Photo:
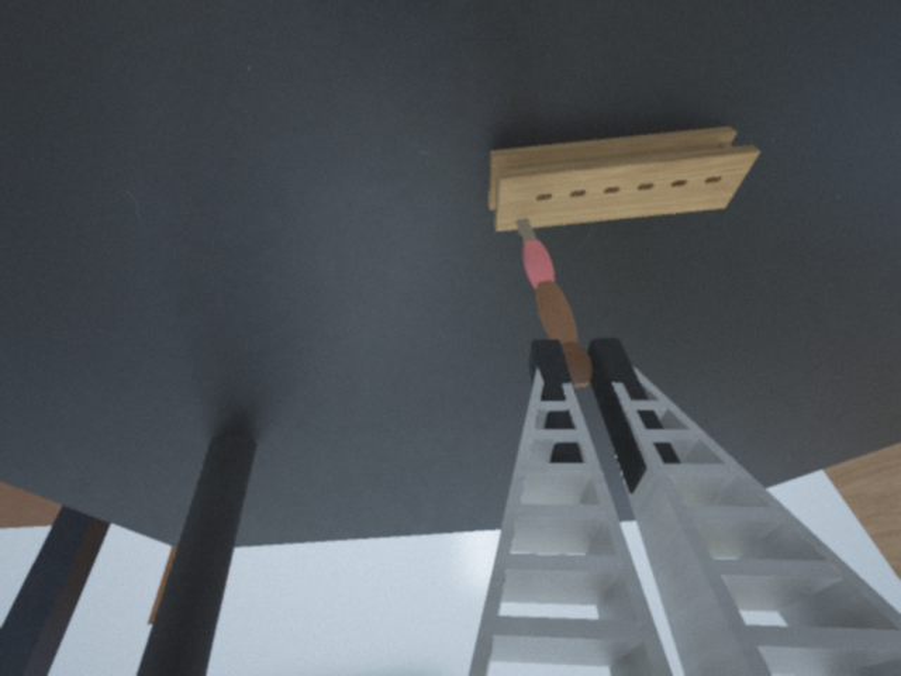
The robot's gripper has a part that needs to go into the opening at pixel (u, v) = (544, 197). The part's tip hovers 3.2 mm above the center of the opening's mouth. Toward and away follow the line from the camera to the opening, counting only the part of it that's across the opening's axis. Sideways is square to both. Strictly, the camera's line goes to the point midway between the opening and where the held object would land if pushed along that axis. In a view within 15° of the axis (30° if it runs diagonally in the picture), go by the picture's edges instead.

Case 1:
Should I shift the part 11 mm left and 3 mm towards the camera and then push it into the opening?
Not yet. That move goes the wrong way. Move the part 11 mm right and 3 mm towards the camera. Then slide it straight in.

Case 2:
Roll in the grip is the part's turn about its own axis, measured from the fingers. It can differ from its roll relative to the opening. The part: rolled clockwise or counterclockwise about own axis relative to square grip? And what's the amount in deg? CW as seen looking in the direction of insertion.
Hard to tell from this view: somewhere between 20° clockwise and 9° counterclockwise. A closer look or another angle would help.

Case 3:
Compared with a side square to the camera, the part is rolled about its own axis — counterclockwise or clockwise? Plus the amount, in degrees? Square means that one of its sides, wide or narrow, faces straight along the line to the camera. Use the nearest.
Unclear from this view: probably between 36° clockwise and 7° clockwise. I'd look again from closer, or from another side.
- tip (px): [521, 220]
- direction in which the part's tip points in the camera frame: [-0.08, -0.80, 0.60]
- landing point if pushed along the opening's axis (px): [520, 215]
